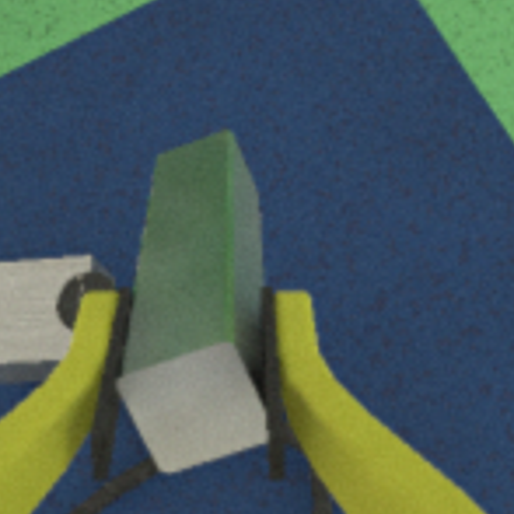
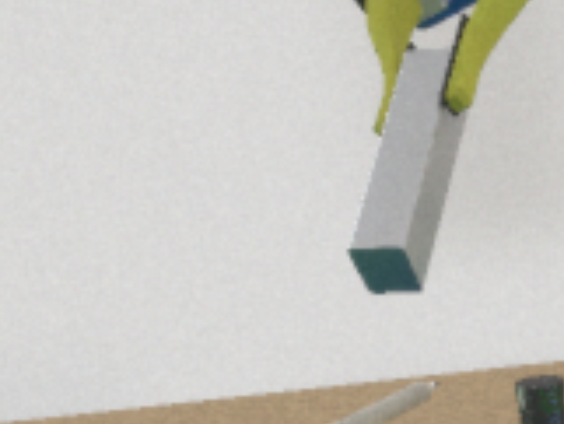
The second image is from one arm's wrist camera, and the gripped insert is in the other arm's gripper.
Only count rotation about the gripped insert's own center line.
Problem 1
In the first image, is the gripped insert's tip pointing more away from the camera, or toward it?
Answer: Away
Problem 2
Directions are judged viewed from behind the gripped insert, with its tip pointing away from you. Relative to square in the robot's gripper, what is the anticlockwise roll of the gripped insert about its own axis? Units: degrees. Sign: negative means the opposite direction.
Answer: 21
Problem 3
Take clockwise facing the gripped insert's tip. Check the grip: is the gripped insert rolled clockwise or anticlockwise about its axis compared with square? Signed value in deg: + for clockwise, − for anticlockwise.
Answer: 21
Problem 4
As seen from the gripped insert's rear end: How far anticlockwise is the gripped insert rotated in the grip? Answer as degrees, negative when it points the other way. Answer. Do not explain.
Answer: 21
